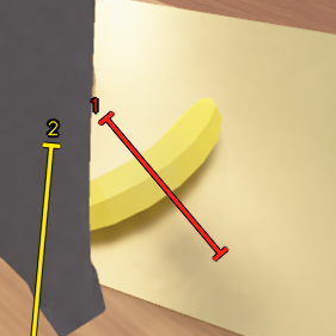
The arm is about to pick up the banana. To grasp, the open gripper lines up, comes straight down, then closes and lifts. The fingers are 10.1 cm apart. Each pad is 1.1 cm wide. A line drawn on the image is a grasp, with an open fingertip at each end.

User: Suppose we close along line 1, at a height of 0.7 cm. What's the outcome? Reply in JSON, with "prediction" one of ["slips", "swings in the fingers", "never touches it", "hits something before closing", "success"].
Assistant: {"prediction": "success"}
